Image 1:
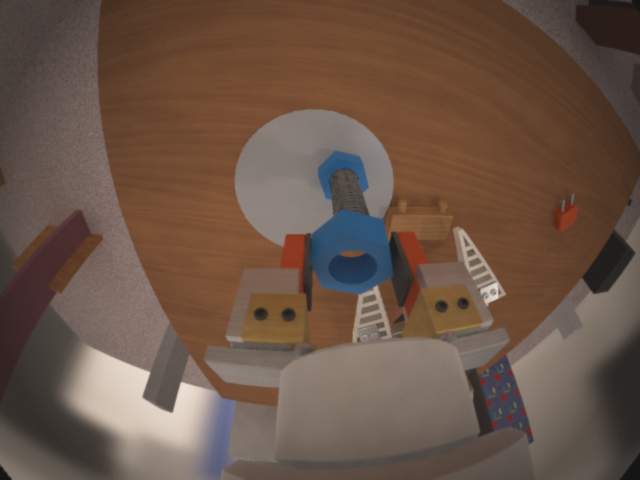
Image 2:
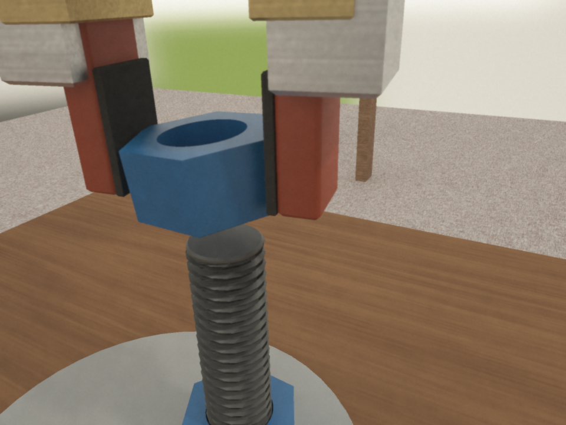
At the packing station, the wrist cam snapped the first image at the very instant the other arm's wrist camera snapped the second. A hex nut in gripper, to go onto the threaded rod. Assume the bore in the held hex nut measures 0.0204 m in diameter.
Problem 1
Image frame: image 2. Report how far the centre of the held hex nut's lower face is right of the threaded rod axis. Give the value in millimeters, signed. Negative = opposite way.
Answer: -1.5
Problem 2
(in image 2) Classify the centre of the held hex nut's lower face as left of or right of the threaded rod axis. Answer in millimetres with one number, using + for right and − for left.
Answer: -1.5
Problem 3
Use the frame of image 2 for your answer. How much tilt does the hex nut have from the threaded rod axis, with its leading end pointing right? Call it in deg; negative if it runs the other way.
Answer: 4.7
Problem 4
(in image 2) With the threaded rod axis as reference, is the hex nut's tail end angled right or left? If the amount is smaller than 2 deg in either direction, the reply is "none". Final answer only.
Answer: left
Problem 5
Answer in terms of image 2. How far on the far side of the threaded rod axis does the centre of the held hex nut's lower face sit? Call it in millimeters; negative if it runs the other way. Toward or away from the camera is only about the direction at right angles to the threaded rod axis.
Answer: 2.3
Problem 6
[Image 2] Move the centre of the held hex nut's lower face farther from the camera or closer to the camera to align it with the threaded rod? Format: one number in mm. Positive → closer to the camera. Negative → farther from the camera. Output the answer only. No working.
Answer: 2.3
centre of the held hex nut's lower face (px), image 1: (351, 241)
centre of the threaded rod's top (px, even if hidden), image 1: (354, 231)
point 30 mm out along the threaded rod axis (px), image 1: (362, 275)
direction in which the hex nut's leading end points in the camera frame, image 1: [0.08, -0.63, 0.77]
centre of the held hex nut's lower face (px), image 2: (215, 200)
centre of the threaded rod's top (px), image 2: (224, 239)
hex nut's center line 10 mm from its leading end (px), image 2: (207, 161)
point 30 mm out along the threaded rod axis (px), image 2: (214, 117)
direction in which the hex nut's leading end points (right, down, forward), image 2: [0.11, 0.89, 0.45]
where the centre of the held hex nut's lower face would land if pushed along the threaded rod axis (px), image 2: (218, 235)
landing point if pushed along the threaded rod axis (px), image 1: (349, 229)
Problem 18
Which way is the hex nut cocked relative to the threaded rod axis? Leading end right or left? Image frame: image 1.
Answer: right
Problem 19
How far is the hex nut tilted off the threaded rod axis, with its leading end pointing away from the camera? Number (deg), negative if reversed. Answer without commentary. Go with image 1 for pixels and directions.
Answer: -1.8
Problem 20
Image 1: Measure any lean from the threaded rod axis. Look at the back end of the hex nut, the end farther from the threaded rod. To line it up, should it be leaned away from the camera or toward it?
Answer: Toward it
